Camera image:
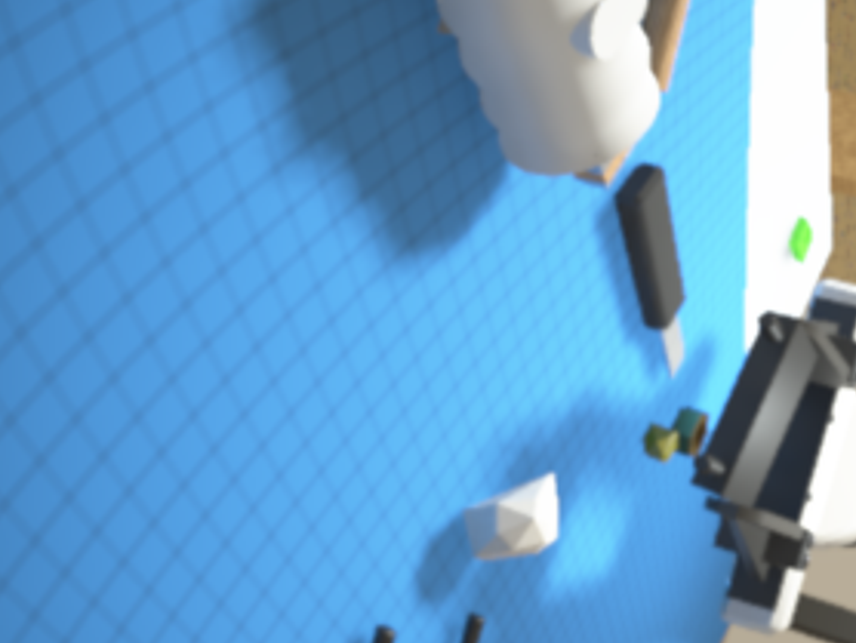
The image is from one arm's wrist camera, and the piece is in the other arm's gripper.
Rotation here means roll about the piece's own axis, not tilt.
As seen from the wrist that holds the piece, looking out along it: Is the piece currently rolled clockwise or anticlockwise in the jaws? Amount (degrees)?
anticlockwise, 7°

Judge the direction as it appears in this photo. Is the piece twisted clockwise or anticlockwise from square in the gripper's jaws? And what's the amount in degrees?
clockwise, 7°

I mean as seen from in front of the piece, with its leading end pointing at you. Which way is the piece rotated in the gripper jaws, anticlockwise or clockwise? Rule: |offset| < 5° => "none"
clockwise

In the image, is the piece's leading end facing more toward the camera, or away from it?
toward

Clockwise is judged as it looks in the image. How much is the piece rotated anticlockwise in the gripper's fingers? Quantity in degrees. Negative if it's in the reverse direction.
-7
